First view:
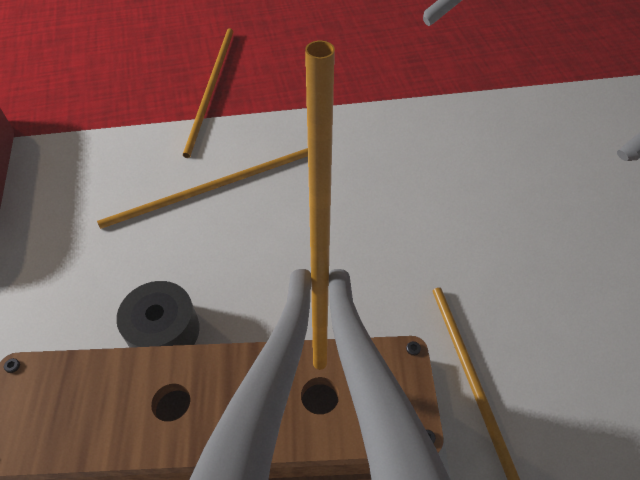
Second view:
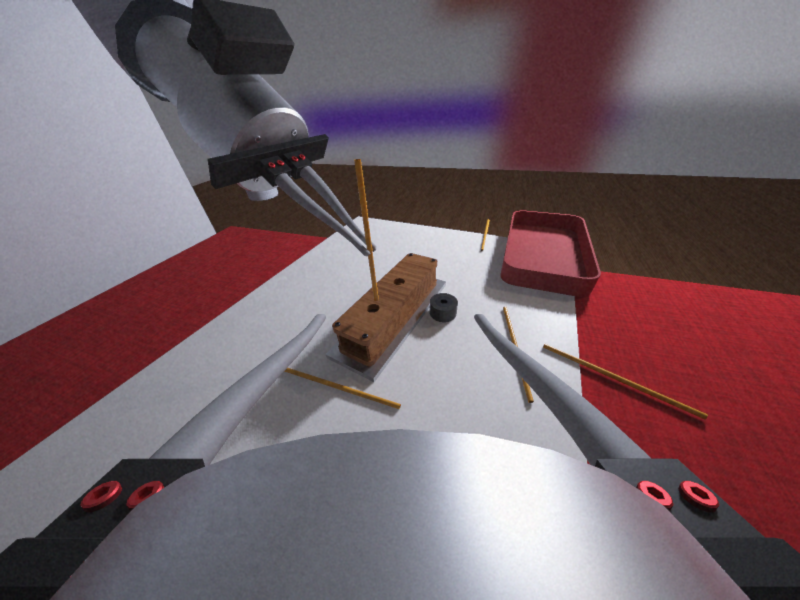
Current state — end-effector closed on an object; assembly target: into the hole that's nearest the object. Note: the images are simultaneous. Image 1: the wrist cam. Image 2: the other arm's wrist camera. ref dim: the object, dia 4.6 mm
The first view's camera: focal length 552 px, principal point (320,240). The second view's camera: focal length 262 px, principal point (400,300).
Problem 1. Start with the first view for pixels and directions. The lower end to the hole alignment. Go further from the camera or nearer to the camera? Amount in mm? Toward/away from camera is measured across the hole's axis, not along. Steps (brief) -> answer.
The first view: lower end at (319,363), hole at (320,395)
The second view: lower end at (376,299), hole at (373,308)
Let g be the gap along the axis, d the offset away from the first view's camera, and s the offset to the right in the first view
s ≈ 0.0 mm
In the first view it looks 10.5 mm out along the axis: 0.34 g + 0.94 d = 10.5
In the second view it looks 7.8 mm out along the axis: 0.76 g - 0.44 d - 0.47 s = 7.8
Solving: g = 13.8 mm, d = 6.2 mm
So: 6.2 mm nearer
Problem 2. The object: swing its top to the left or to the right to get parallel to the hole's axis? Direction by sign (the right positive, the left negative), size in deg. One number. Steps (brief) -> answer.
Lower end at (319,363)
50 mm back along its center line: (319,287)
If it were straight, that would be at (319,287)
The difference has a component of 0.0 px to the left
At about 3.77 px/mm, that's 0.0 / 3.77 = 0.0 mm
Its top leans asin(0.0 / 50) = 0° that way
So: 0
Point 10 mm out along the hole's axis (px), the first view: (320,384)
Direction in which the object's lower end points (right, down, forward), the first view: [0.00, 0.59, 0.81]
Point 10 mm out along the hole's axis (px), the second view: (371,300)
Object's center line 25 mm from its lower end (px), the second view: (373,278)
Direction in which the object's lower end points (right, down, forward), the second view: [0.05, 0.77, 0.63]
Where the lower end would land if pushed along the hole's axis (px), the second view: (377,310)
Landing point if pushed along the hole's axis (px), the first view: (319,378)
